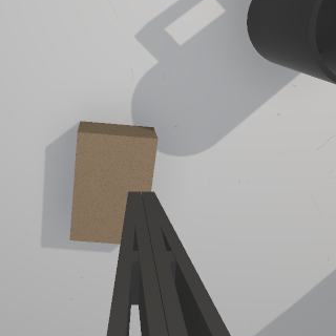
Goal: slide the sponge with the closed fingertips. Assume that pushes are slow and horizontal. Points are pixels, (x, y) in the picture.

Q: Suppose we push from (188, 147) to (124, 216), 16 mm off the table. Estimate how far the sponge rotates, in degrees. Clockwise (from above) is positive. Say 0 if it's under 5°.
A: 20
